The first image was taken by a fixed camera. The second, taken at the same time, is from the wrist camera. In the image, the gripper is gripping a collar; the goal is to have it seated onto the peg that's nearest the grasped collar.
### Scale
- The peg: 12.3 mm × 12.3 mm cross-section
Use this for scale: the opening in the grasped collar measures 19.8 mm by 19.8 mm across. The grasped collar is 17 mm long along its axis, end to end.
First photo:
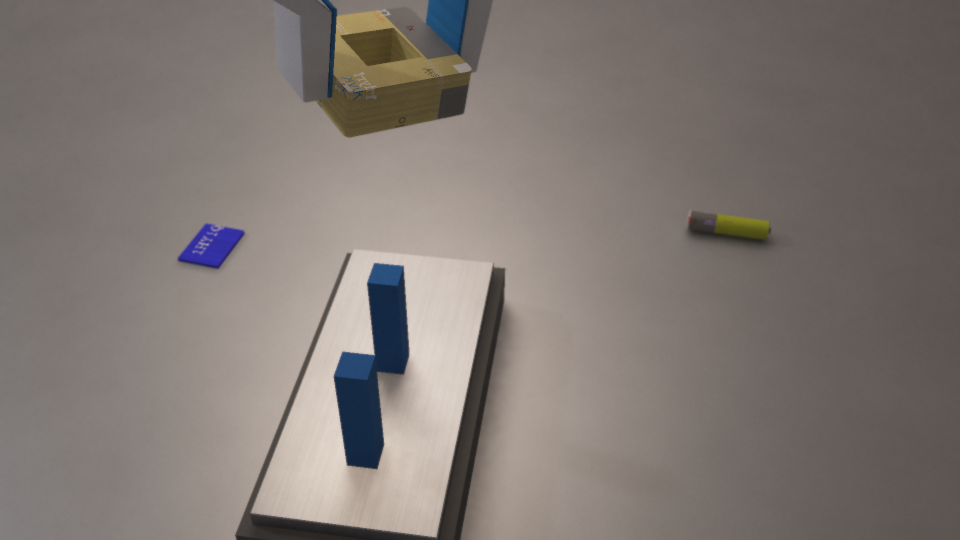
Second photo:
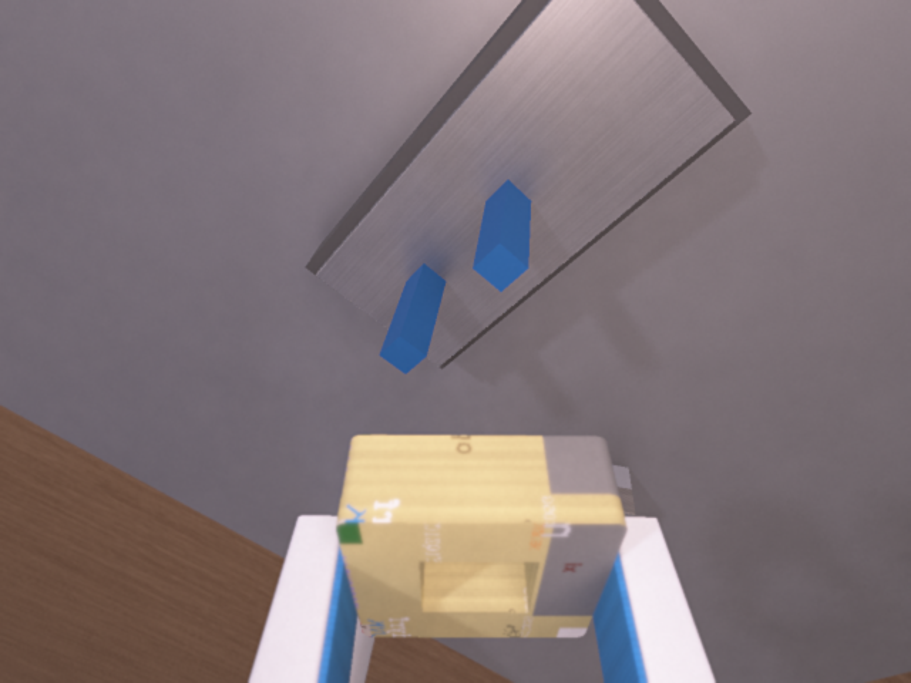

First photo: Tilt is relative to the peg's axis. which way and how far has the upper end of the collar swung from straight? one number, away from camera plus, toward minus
-2°

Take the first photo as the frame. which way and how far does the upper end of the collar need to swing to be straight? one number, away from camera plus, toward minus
+2°

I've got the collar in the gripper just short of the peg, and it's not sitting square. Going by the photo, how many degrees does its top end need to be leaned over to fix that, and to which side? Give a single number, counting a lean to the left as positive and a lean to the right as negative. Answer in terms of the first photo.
9°

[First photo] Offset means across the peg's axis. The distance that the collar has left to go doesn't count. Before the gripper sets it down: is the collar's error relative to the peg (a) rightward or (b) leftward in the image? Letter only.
a

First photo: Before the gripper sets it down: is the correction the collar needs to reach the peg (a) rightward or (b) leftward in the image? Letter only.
b

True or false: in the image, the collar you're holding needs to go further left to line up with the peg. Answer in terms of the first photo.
True

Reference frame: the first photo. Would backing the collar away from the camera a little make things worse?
No

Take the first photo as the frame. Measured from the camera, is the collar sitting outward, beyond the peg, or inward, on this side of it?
Inward

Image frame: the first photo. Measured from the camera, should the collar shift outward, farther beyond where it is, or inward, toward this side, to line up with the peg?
Outward
